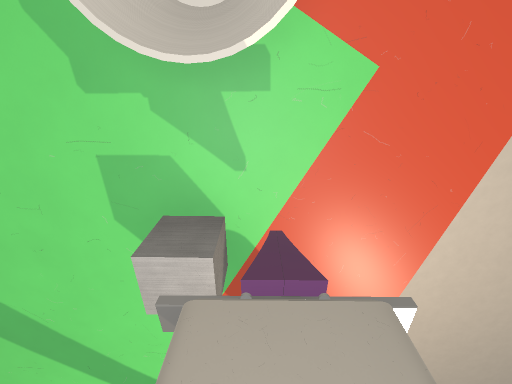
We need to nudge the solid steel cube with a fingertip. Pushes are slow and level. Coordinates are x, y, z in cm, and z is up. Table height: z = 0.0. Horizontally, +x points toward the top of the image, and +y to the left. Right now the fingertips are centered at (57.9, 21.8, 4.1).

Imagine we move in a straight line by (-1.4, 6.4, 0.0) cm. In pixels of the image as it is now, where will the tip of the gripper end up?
(189, 250)

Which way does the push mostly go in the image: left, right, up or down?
left

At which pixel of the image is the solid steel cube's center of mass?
(188, 261)

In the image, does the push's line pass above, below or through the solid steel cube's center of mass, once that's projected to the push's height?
Above it

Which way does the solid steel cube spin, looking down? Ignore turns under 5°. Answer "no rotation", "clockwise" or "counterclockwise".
counterclockwise

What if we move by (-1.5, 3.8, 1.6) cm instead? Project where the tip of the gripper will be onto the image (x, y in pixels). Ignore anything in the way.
(220, 268)

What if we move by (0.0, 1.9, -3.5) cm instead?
(250, 212)

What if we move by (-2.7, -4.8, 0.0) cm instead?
(337, 266)

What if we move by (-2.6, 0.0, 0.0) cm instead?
(274, 265)

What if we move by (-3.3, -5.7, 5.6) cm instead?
(384, 347)

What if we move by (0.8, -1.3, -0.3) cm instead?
(294, 225)

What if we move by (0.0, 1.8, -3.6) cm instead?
(252, 211)

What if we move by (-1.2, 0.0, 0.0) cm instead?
(275, 250)
